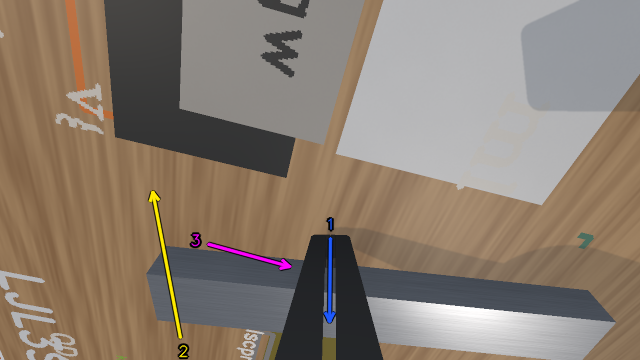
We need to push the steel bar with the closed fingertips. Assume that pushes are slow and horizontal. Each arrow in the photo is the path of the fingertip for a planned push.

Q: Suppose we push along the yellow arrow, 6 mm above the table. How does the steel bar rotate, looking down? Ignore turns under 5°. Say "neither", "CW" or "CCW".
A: CW
